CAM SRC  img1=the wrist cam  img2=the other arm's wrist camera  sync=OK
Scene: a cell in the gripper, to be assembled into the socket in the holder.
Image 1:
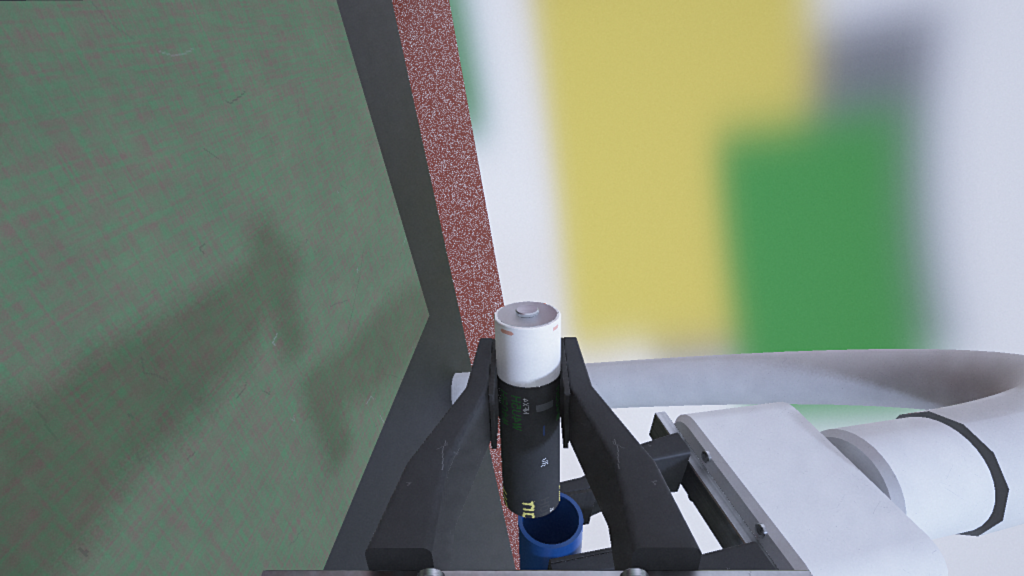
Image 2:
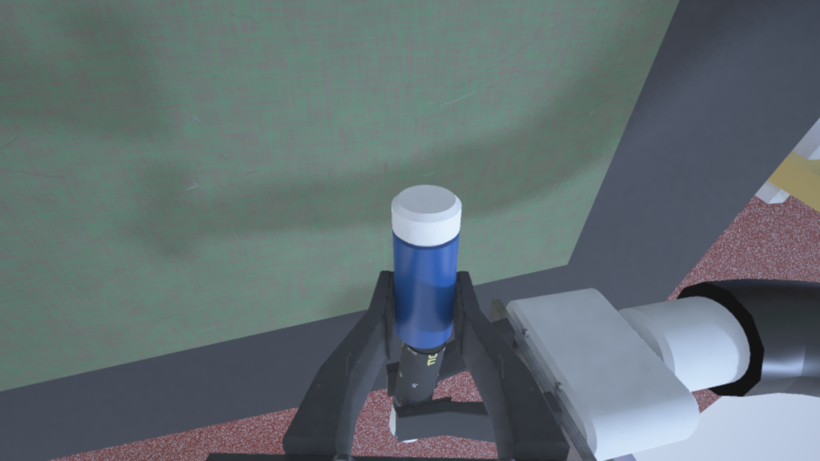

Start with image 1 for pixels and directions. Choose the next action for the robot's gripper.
Swing the cell's back end 8 degrees towards the camera, pivoting on its tip. Shift the cell 6 mm right and 3 mm away from the camera. Then push it straight in.

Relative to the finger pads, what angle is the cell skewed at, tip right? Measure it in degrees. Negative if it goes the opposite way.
0
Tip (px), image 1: (531, 496)
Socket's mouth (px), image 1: (550, 517)
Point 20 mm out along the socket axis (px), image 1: (550, 477)
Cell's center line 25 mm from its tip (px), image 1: (530, 432)
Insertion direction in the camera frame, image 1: [0.03, 0.87, 0.49]
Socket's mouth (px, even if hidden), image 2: (423, 326)
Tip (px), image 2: (425, 337)
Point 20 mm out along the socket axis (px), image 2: (423, 359)
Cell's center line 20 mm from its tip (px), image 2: (418, 368)
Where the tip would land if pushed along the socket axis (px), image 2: (426, 313)
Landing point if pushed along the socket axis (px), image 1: (532, 524)
